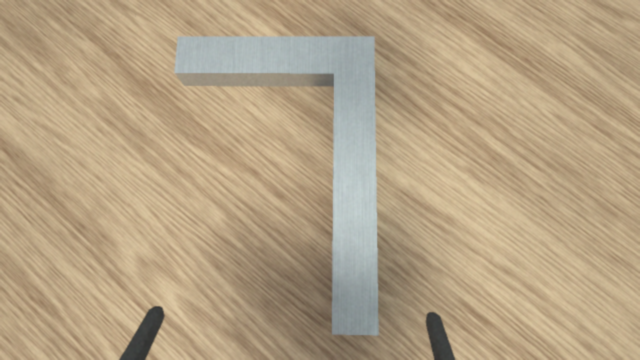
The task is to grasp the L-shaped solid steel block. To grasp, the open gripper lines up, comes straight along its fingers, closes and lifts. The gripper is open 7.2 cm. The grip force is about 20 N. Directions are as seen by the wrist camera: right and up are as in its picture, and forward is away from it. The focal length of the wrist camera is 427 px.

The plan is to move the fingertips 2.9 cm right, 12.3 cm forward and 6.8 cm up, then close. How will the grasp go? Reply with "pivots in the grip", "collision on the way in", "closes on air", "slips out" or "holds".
holds

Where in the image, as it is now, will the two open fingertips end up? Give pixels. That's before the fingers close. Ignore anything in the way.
(294, 123) and (422, 124)

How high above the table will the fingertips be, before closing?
0.7 cm

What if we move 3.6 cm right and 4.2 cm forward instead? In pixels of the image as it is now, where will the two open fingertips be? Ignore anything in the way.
(302, 277) and (496, 281)

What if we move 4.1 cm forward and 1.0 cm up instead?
(204, 252) and (398, 255)

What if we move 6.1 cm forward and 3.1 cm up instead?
(217, 193) and (389, 195)

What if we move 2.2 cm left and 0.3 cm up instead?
(82, 301) and (343, 307)

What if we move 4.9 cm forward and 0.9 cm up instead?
(208, 250) and (393, 254)

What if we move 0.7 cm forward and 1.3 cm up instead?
(172, 260) and (420, 265)

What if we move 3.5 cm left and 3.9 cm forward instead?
(106, 279) and (301, 283)

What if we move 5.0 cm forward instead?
(210, 273) and (394, 276)
